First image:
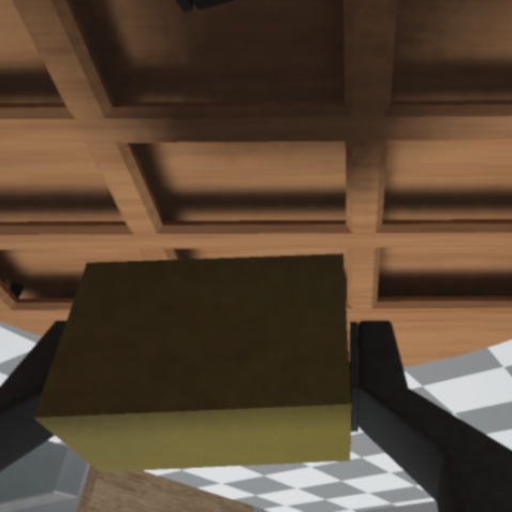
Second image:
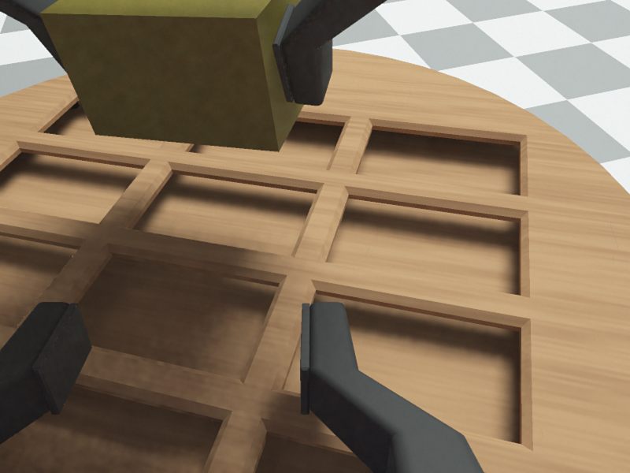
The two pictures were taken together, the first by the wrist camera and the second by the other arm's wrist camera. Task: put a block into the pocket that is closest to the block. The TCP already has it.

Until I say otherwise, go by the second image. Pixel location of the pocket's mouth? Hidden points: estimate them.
[224, 204]

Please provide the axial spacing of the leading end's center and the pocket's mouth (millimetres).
36.1 mm

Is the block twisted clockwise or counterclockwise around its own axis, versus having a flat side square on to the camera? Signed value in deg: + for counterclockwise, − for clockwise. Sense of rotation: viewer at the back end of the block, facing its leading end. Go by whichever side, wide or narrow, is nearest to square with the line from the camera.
-32

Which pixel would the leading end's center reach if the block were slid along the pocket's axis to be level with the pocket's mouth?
[226, 201]

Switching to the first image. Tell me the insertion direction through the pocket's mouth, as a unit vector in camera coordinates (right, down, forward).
[0.00, -0.79, 0.62]

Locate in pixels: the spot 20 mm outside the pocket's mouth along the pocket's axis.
[236, 245]

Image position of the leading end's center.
[228, 298]

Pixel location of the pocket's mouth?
[245, 191]

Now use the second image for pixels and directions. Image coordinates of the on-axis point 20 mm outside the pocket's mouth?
[214, 157]

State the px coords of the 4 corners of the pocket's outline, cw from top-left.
[170, 165], [317, 185], [290, 252], [126, 224]

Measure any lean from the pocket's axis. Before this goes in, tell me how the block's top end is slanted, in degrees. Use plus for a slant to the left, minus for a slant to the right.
+3°

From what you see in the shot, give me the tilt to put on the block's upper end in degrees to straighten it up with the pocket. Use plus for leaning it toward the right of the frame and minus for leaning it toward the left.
3°

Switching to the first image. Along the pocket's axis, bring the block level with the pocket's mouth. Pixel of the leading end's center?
[245, 195]

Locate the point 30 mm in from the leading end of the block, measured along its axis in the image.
[214, 415]

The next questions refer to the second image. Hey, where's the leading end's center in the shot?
[206, 111]

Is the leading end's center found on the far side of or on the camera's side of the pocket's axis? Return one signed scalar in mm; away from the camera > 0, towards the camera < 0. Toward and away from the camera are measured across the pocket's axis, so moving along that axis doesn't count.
+1.2

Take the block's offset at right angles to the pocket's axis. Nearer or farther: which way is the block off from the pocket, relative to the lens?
Farther

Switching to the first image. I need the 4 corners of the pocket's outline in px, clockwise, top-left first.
[125, 147], [345, 146], [346, 229], [161, 230]
